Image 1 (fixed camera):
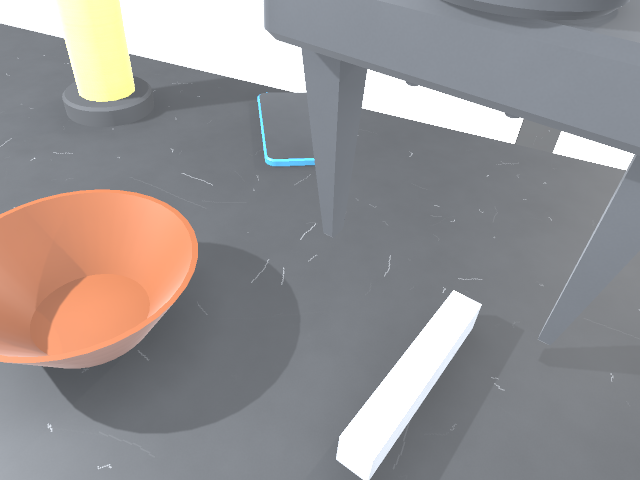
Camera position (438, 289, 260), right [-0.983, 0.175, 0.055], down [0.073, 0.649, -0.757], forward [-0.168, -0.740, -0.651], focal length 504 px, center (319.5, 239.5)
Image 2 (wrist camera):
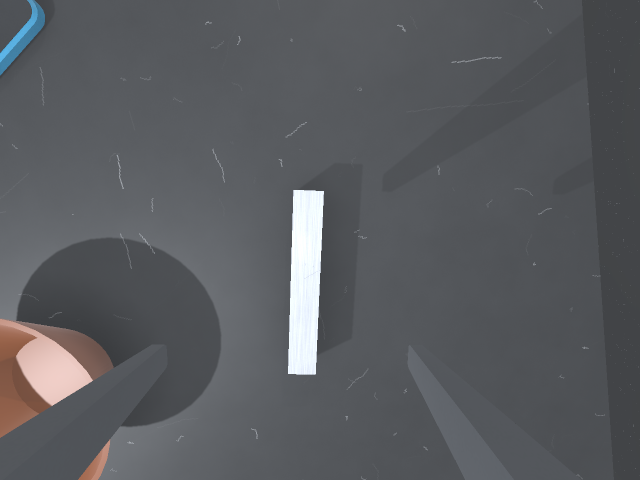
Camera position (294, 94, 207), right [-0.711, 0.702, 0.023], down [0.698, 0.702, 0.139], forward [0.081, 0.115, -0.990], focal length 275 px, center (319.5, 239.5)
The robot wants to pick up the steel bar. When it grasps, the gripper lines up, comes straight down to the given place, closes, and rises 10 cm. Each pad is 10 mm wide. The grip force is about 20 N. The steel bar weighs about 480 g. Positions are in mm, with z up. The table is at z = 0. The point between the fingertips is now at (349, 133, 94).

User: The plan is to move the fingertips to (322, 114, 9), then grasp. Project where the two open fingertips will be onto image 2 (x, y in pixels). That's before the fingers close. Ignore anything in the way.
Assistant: (232, 247) and (376, 249)

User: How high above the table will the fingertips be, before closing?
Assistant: 9 mm

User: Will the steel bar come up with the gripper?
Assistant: Yes
